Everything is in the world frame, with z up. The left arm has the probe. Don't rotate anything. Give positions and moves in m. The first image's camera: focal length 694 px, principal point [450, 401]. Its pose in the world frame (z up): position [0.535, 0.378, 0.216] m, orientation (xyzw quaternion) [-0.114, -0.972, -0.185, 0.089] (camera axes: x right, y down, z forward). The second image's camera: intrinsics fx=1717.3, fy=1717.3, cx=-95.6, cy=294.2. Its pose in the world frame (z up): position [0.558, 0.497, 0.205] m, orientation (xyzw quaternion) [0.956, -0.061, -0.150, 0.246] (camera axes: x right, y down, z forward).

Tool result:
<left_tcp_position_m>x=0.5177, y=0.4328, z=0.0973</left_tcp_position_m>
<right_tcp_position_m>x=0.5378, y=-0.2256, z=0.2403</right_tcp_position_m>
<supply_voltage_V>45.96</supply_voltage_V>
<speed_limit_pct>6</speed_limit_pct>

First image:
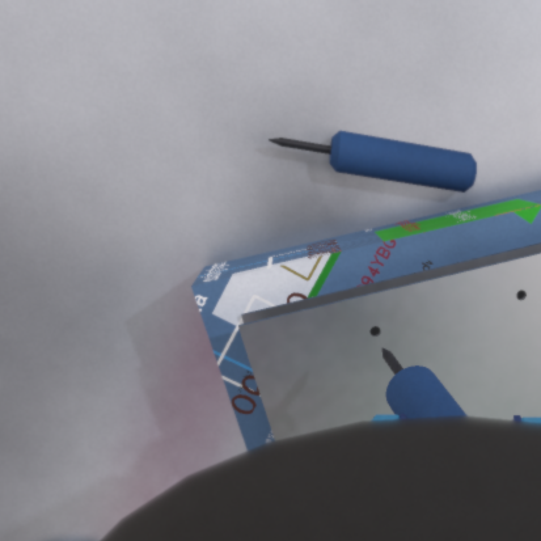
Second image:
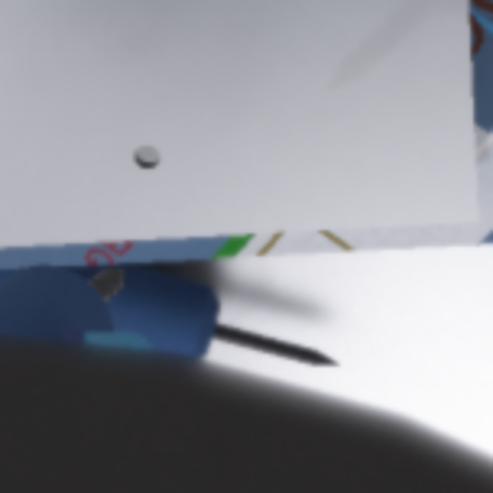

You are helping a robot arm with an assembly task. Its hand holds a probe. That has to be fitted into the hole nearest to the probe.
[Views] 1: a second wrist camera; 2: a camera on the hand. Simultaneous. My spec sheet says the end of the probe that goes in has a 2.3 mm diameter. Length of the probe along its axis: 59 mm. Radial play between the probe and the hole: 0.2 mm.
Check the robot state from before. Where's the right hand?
x=0.5378, y=-0.2256, z=0.2403
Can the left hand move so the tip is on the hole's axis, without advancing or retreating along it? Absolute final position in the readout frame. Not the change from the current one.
x=0.5172, y=0.4345, z=0.0973
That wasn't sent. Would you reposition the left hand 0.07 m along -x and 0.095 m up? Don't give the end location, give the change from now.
x=-0.0700, y=0.0000, z=0.0950
